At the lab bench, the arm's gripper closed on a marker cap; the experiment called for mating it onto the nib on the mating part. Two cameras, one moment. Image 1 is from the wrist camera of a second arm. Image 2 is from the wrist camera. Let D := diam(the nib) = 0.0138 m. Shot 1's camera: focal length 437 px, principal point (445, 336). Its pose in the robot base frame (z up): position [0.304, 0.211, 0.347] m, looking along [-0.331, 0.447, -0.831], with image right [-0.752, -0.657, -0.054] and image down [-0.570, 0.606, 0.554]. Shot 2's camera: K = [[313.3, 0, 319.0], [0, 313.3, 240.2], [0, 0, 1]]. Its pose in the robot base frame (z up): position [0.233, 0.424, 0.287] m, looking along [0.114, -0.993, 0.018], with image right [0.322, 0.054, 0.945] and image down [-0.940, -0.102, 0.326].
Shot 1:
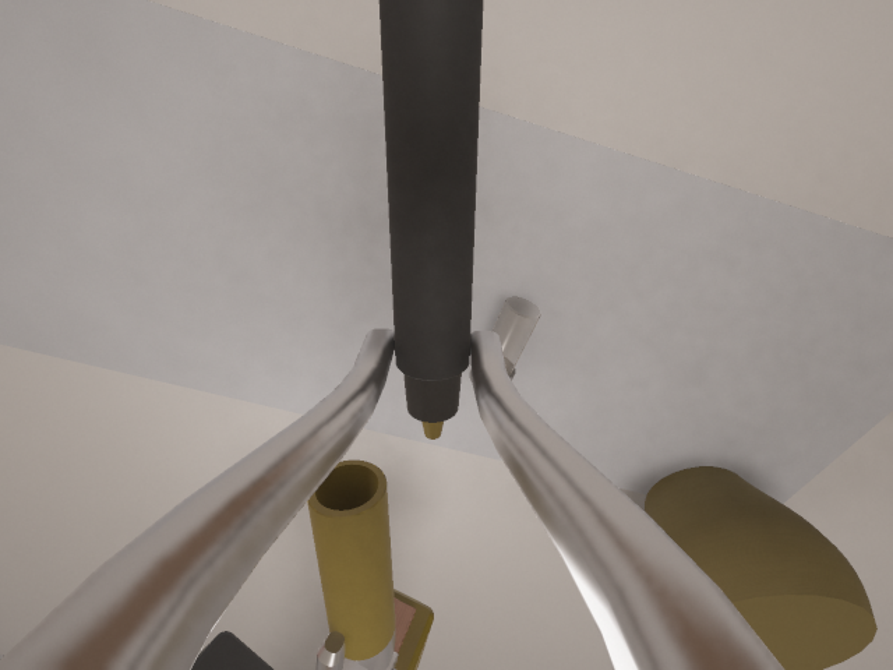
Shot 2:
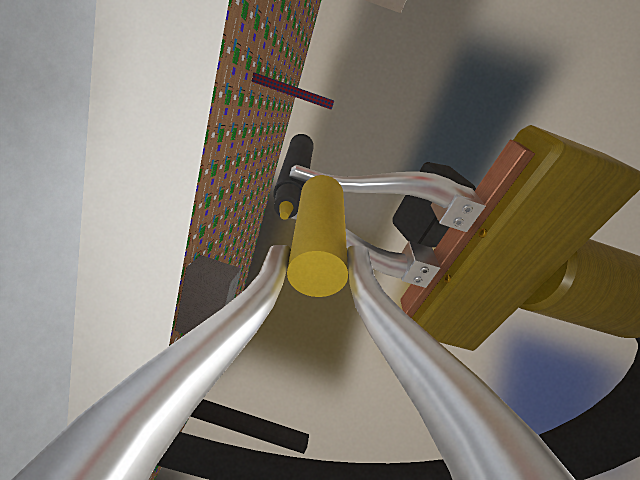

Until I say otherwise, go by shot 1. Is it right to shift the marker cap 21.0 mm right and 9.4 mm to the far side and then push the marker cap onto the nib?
Yes. It's already straight, so go ahead.
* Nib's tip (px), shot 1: (432, 434)
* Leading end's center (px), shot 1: (347, 486)
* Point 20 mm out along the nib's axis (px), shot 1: (433, 493)
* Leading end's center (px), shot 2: (322, 194)
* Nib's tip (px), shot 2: (284, 215)
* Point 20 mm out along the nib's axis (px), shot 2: (278, 240)
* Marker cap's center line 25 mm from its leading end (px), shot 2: (320, 225)
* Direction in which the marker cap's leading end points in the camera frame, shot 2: [0.03, -0.58, 0.81]
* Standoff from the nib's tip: 5.2 mm
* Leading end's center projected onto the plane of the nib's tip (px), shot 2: (322, 189)
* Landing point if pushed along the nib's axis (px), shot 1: (345, 468)
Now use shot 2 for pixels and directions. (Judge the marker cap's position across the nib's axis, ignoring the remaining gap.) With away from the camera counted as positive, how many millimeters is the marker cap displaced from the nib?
-17.2 mm
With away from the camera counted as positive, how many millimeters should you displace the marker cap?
17.2 mm
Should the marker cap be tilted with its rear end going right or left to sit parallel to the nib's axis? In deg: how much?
0°
